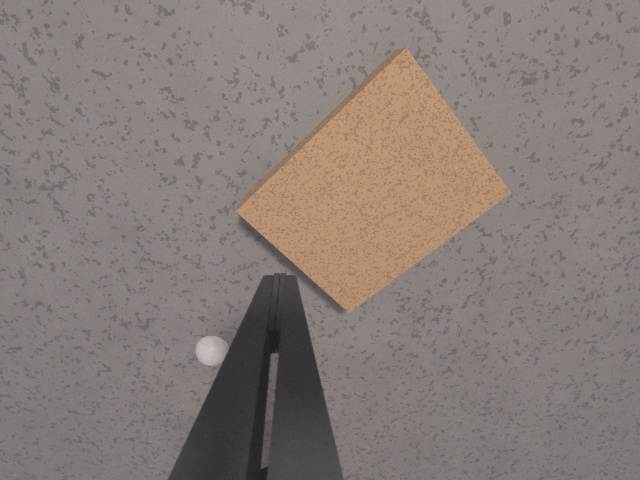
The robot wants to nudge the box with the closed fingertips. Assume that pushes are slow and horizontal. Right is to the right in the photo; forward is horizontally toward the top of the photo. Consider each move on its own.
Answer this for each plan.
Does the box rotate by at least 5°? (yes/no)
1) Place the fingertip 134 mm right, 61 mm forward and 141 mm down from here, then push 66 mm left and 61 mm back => no
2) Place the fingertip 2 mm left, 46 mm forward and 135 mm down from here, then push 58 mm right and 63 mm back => no
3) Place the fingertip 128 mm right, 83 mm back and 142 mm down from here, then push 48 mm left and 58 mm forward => yes
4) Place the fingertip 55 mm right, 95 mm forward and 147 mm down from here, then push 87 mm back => yes
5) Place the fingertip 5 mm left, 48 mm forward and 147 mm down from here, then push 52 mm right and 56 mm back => no
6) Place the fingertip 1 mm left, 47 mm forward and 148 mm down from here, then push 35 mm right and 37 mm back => no
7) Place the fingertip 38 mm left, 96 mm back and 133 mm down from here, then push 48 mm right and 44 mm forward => no
